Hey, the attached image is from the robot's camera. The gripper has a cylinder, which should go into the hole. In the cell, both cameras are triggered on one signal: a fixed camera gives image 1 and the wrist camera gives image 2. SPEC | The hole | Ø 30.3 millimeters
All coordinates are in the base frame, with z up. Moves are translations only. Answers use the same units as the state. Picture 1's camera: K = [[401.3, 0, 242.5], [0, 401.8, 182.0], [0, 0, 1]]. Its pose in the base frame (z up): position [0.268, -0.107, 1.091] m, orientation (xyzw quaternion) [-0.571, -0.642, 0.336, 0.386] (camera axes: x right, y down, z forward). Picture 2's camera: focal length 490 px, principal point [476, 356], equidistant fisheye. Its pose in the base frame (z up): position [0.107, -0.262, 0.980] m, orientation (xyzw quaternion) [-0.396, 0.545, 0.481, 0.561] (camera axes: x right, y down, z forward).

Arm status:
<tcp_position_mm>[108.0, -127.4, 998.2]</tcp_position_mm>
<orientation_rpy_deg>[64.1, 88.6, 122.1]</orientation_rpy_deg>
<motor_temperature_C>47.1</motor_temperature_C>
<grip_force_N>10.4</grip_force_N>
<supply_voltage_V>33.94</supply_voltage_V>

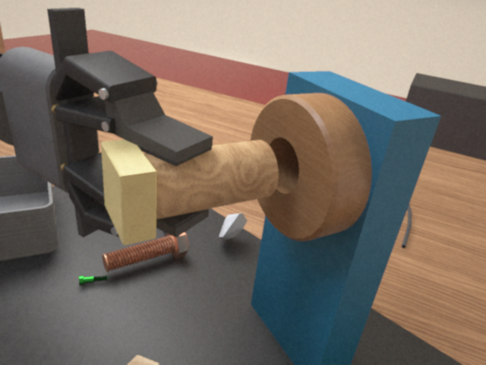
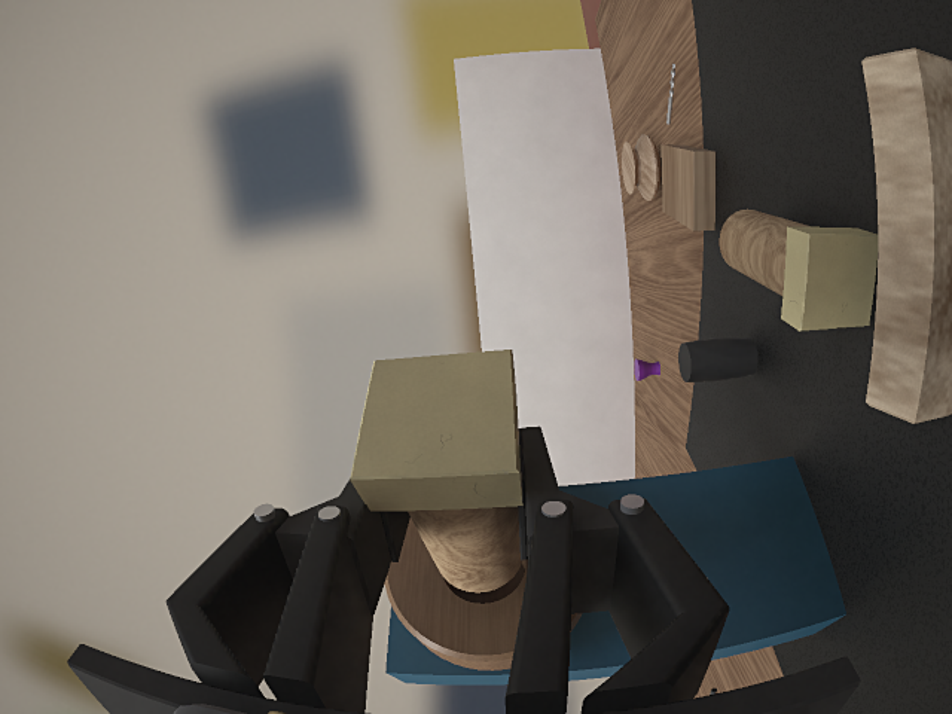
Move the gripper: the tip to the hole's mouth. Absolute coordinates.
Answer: [101.3, -116.7, 998.2]
